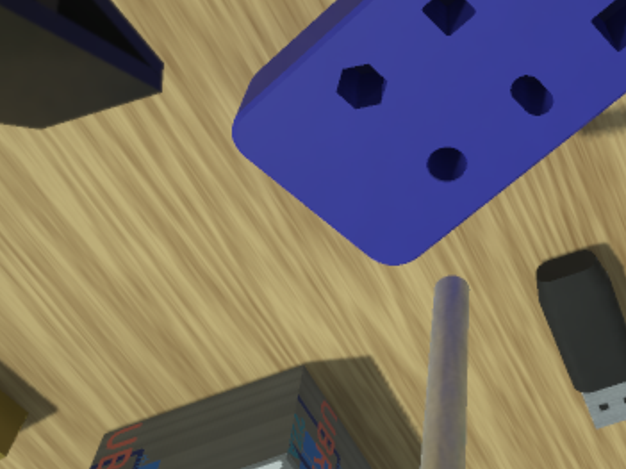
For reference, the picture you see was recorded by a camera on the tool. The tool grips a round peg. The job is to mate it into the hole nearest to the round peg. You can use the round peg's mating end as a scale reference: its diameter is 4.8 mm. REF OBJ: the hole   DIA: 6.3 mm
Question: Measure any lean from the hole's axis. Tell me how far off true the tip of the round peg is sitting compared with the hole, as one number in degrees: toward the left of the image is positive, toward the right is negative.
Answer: -3°

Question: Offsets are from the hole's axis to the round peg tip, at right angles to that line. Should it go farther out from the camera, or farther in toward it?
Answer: Farther in toward the camera, 4.4 mm.

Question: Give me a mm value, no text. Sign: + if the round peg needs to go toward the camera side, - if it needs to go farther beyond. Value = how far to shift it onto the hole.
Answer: 4.4

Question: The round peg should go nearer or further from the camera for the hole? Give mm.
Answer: Nearer, 4.4 mm.
